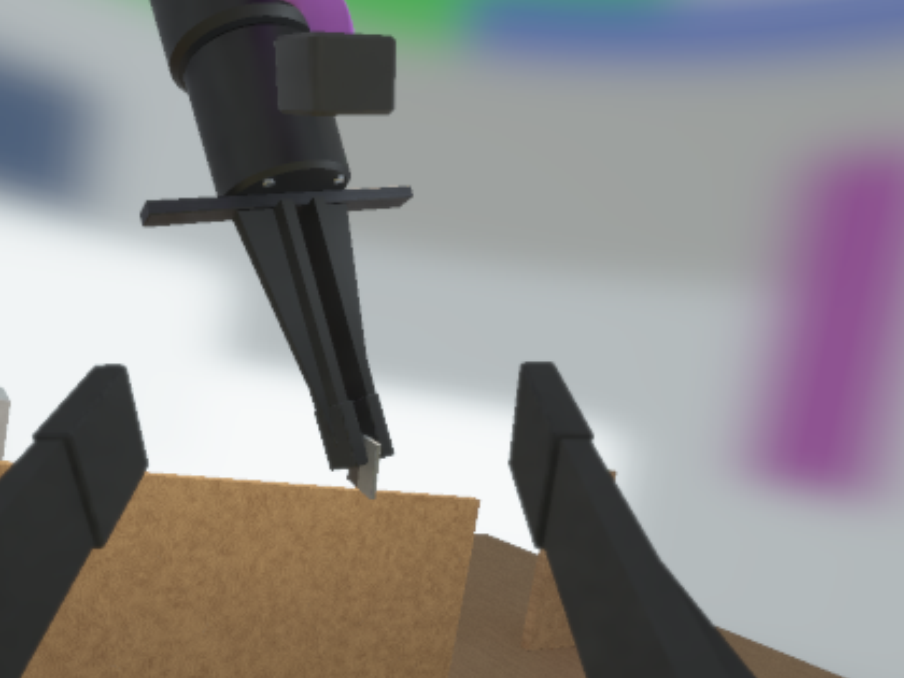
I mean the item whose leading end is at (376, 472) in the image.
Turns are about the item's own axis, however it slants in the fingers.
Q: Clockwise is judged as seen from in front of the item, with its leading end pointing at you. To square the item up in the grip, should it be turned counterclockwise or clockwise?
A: counterclockwise
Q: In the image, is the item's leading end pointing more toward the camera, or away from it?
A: toward
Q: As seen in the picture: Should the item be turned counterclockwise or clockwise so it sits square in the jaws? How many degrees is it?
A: counterclockwise, 13.6 deg
